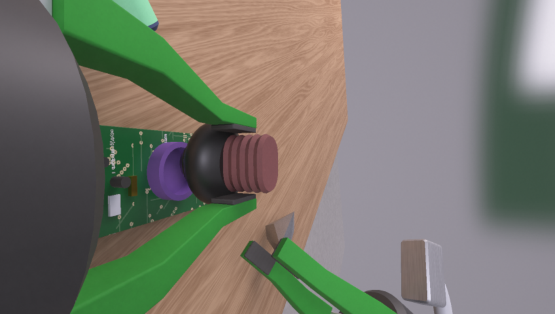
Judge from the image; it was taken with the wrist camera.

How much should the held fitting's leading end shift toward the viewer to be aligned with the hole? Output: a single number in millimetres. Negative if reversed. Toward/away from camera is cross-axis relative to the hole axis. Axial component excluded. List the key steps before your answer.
Tip at (191, 162), hole at (181, 171)
Gap along the axis ≈ 7.0 mm
Pushed straight in, it lands at (181, 162)
Its miss has a component of 0.5 px toward the viewer
Scale that way ≈ 1.31 px/mm
Offset = 0.5 / 1.31 = 0.4 mm
Answer: -0.4
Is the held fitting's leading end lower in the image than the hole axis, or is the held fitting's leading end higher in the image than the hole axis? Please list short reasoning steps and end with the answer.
Tip at (191, 162), hole at (181, 171)
Gap along the axis ≈ 7.0 mm
Pushed straight in, it lands at (181, 162)
Its miss has a component of 8.3 px toward the top of the picture
Scale that way ≈ 1.88 px/mm
Offset = 8.3 / 1.88 = 4.4 mm
Answer: higher
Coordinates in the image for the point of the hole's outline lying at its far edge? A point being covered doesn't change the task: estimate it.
(196, 171)
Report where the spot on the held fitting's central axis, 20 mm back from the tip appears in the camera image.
(224, 163)
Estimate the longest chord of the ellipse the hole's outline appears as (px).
48
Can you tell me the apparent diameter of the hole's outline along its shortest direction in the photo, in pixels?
33
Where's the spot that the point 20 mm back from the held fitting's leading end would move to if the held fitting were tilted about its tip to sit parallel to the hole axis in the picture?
(224, 163)
